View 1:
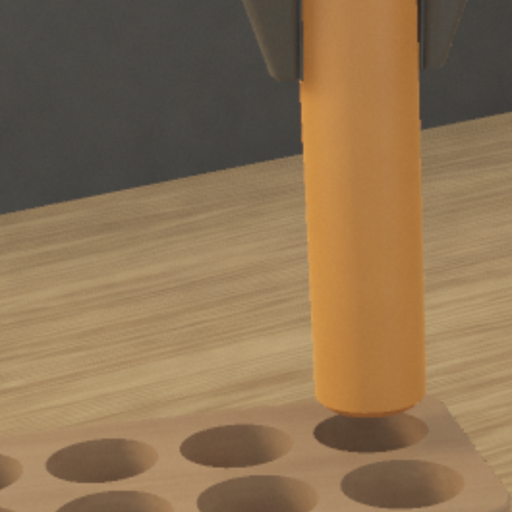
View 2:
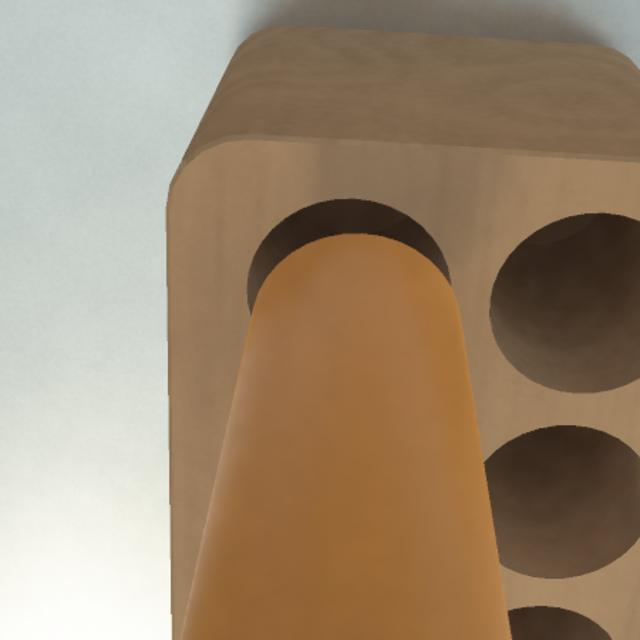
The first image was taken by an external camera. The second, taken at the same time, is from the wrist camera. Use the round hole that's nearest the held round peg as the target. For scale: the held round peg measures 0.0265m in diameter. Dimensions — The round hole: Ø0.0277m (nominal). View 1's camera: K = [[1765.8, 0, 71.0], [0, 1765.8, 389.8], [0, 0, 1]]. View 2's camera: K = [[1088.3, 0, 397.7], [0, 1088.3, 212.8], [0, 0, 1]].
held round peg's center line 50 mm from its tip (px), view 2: (348, 598)
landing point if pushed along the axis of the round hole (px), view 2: (357, 292)
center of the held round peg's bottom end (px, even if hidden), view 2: (356, 322)
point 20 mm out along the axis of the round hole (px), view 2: (345, 369)
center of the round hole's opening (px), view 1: (370, 430)
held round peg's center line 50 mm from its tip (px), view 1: (363, 199)
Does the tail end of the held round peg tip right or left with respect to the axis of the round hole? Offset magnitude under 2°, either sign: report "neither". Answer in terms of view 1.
neither
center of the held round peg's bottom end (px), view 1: (370, 400)
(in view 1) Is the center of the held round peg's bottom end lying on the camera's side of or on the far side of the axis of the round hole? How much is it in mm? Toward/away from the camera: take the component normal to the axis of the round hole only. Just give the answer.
camera's side, 1 mm
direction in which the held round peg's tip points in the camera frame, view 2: [-0.02, -0.38, 0.92]
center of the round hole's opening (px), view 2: (349, 293)
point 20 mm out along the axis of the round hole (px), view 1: (367, 353)
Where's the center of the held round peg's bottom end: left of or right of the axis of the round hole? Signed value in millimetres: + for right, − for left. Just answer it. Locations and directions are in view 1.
0
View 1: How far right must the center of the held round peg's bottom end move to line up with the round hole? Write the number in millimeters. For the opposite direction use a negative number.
0
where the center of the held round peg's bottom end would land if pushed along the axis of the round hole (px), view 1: (372, 432)
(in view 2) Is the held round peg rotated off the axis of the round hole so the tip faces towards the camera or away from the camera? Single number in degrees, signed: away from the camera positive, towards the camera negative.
0
